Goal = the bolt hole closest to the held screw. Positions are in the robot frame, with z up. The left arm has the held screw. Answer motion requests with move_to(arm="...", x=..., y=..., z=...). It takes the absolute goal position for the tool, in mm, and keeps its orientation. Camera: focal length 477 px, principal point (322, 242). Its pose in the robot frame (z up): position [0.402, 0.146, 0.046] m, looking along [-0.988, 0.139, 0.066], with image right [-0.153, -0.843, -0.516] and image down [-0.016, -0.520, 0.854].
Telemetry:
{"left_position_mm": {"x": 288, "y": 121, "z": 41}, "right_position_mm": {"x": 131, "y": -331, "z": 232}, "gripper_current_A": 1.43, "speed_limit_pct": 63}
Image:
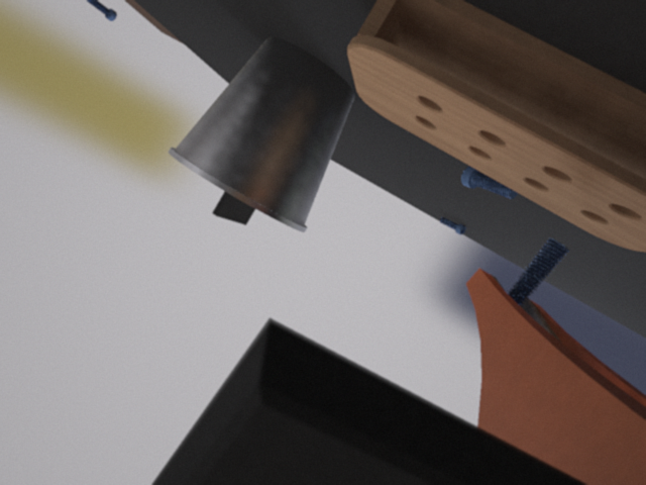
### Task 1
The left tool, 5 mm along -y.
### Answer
move_to(arm="left", x=288, y=116, z=41)
